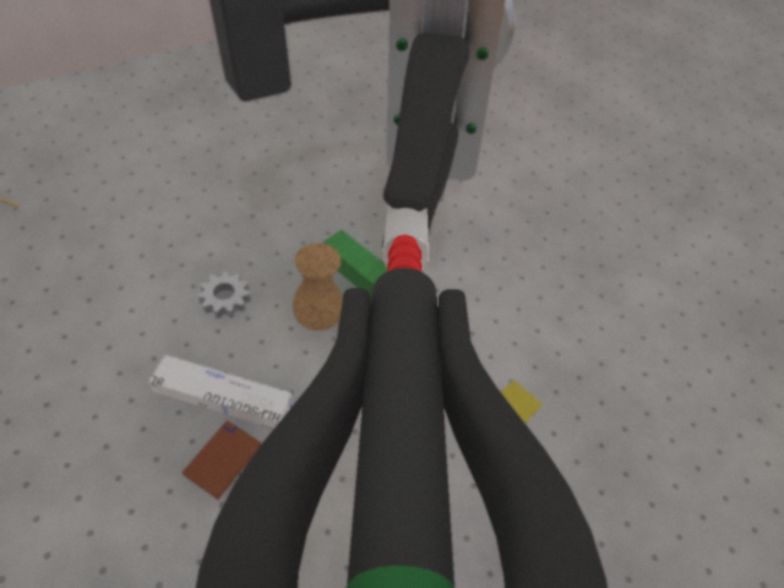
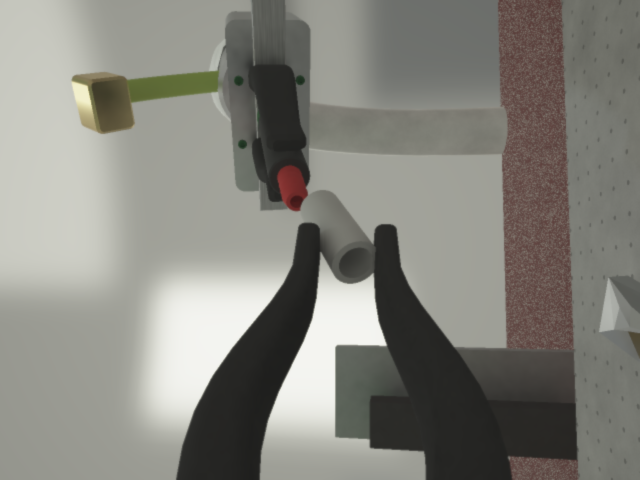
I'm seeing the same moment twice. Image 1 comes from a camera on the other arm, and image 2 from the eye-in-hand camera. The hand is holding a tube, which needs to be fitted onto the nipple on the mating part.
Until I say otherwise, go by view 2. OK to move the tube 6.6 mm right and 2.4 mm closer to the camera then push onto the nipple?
Not yet. That move goes the wrong way. Tilt the tube's back end 6 deg left and 3 deg closer to the camera, pivoting on its leading end. Shift the tube 6.6 mm left and 2.4 mm closer to the camera. Then push it straight on.
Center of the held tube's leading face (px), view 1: (405, 255)
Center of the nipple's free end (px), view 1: (404, 245)
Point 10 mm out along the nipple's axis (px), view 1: (405, 227)
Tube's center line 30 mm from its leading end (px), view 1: (407, 216)
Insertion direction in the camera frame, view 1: [-0.03, 0.61, -0.79]
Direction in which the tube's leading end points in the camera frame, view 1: [-0.04, 0.51, -0.86]
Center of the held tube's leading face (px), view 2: (320, 208)
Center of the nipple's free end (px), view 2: (296, 201)
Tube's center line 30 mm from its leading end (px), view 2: (350, 255)
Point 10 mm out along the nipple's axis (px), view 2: (300, 214)
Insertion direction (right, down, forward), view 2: [-0.16, -0.50, 0.85]
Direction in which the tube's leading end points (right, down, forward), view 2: [-0.28, -0.50, 0.82]
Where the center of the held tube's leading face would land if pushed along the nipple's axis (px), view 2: (317, 201)
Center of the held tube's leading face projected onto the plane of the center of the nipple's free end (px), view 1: (405, 266)
